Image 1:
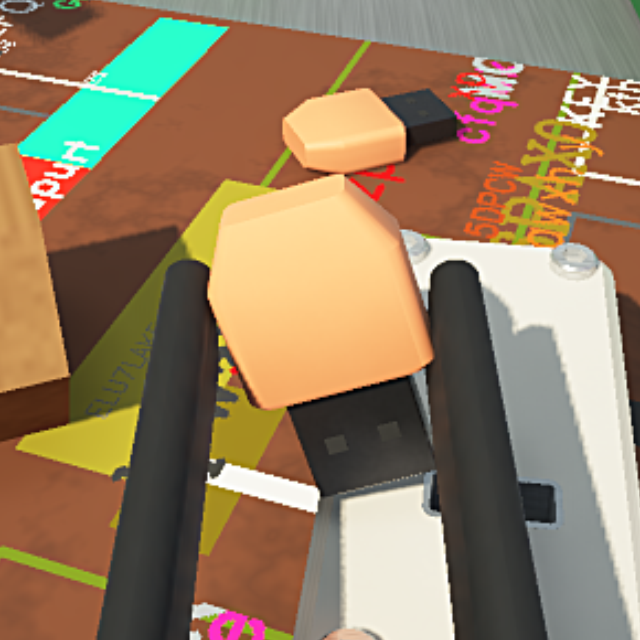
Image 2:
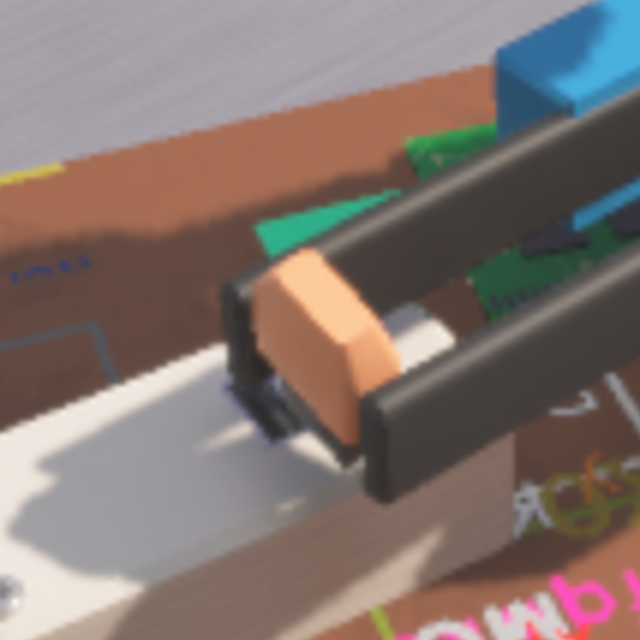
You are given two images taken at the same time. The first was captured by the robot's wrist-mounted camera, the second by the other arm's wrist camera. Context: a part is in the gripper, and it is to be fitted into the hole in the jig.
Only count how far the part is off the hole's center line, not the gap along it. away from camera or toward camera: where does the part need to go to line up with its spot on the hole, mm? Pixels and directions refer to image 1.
away from camera, 2.4 mm
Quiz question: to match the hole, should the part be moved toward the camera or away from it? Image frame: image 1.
Away from it
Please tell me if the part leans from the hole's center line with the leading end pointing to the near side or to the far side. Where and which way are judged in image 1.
near side
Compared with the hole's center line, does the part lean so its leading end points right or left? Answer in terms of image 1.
right
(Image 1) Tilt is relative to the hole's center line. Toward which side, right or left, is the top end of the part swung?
left
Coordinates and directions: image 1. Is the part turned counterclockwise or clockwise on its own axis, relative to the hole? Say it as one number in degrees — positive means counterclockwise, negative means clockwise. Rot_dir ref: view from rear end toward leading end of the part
8
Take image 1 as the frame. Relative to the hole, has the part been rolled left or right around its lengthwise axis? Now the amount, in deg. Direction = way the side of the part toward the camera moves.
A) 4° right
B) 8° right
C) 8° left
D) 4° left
B
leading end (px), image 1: (379, 471)
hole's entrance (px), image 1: (492, 498)
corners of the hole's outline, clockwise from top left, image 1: (431, 472), (554, 485), (556, 524), (428, 510)
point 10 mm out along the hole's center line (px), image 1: (500, 425)
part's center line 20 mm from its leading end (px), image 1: (318, 298)
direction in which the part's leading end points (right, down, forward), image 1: [0.30, 0.90, 0.32]
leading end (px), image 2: (328, 425)
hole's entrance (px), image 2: (266, 407)
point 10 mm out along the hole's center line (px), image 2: (260, 345)
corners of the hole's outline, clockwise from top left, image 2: (224, 386), (260, 371), (310, 428), (273, 444)
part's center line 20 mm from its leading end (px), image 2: (326, 343)
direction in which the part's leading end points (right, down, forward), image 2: [-0.01, 0.48, 0.88]
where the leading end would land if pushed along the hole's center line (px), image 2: (330, 453)
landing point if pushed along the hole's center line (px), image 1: (378, 504)
